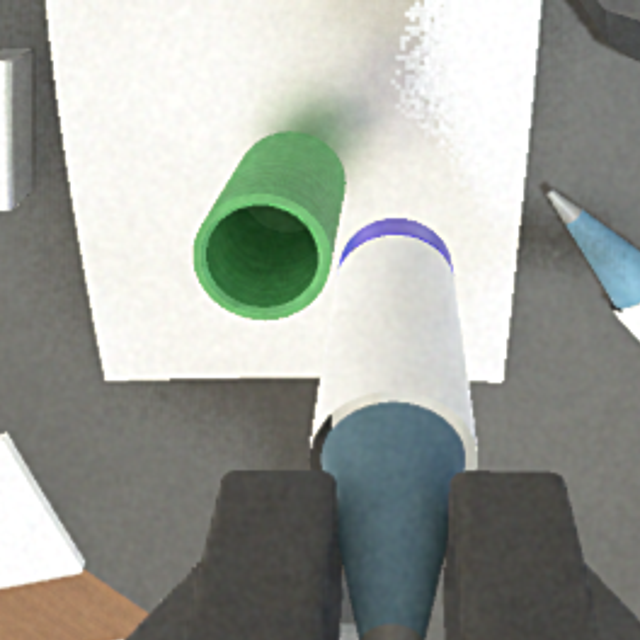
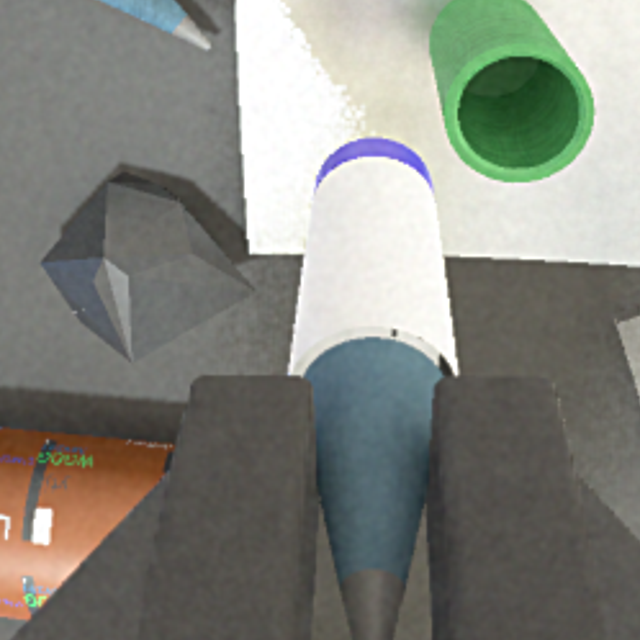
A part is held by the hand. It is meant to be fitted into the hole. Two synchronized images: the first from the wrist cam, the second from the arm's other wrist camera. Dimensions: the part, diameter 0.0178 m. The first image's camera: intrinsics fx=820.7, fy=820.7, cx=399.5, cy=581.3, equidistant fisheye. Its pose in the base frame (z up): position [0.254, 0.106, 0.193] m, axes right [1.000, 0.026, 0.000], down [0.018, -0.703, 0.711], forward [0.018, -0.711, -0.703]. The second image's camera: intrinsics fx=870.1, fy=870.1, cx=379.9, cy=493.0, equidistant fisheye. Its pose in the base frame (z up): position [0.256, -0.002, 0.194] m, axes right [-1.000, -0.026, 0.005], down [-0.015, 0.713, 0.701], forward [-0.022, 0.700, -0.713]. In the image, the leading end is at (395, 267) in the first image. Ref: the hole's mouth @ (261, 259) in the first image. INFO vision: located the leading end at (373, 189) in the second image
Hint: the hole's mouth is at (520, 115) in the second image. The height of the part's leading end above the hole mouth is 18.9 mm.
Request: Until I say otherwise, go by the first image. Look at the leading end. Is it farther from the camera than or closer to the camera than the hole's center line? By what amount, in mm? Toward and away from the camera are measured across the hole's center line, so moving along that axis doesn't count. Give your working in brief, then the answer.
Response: The first image: leading end at (395, 267), hole at (261, 259)
The second image: leading end at (373, 189), hole at (520, 115)
Let g be the gap along the axis, d the offset away from the first image's camera, and s the offset to the right in the first image
s ≈ 22.6 mm
In the first image it looks -6.0 mm out along the axis: 0.41 g + 0.9 d - 0.16 s = -6.0
In the second image it looks 1.8 mm out along the axis: 0.36 g - 0.72 d - 0.59 s = 1.8
Solving: g = 19.2 mm, d = -11.4 mm
So: Closer, 11.4 mm
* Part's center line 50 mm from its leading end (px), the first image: (393, 453)
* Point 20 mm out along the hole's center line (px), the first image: (243, 306)
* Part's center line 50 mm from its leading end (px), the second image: (372, 388)
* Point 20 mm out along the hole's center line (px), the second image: (539, 160)
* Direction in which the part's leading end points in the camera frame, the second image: [-0.01, -0.70, 0.71]
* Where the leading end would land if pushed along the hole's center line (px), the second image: (373, 144)
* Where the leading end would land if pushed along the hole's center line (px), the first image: (396, 226)

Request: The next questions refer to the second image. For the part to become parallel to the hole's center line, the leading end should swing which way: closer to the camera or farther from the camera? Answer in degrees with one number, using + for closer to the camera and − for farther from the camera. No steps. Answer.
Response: 0
